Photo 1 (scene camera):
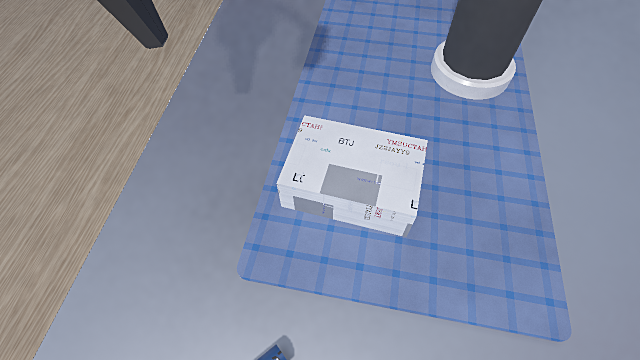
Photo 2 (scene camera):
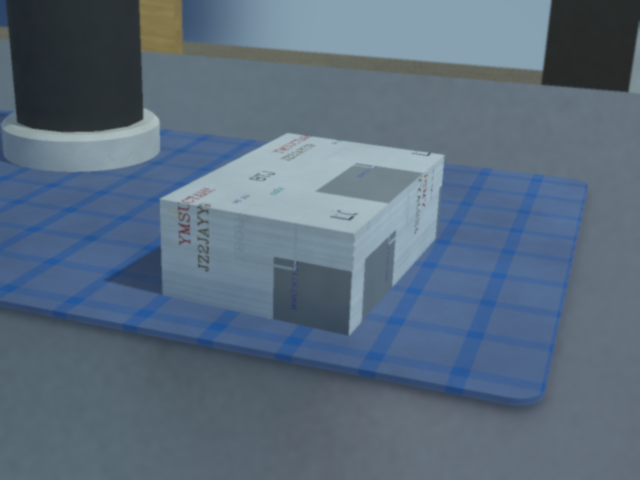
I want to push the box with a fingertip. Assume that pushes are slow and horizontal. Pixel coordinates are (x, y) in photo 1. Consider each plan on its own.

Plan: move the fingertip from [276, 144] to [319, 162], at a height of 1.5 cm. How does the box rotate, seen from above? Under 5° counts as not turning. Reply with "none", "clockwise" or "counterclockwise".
none

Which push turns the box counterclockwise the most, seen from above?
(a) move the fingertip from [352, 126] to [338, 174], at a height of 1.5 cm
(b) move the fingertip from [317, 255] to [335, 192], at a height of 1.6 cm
(a)
